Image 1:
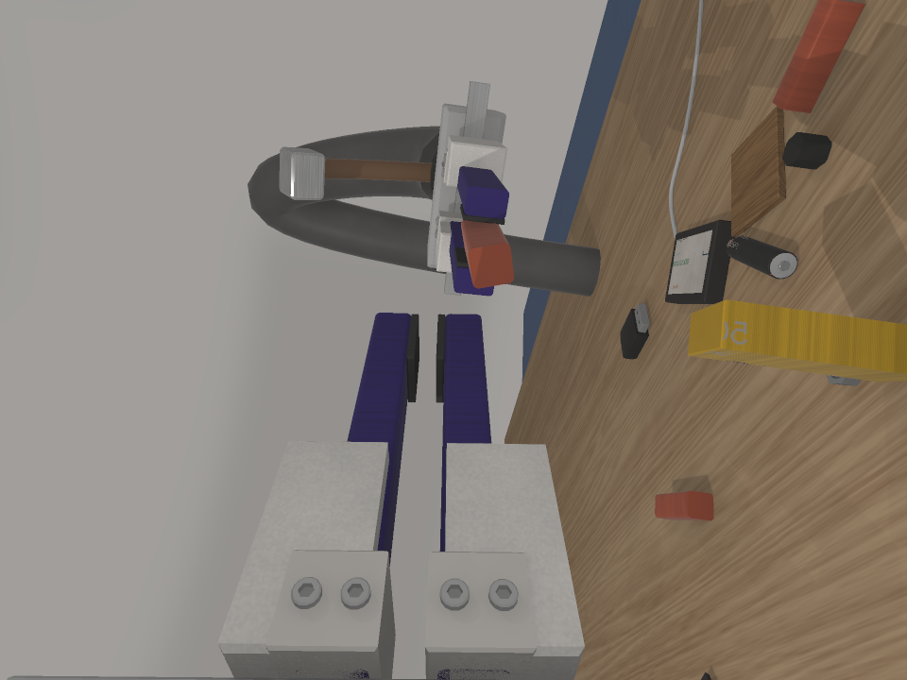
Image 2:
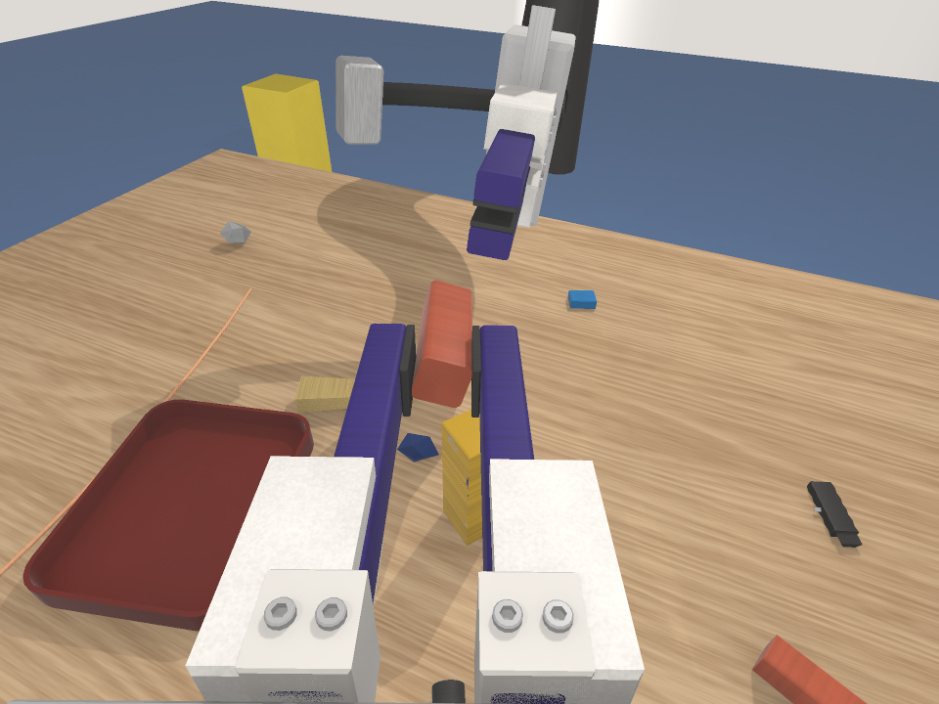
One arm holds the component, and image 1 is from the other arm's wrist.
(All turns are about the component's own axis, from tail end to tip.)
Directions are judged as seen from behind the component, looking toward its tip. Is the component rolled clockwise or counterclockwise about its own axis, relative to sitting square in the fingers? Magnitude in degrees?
16° clockwise
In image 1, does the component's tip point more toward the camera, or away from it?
toward
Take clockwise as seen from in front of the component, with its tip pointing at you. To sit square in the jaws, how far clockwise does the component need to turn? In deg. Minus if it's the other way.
16
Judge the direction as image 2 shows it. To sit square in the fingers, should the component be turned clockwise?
no
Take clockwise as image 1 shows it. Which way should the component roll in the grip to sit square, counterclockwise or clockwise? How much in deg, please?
16° clockwise
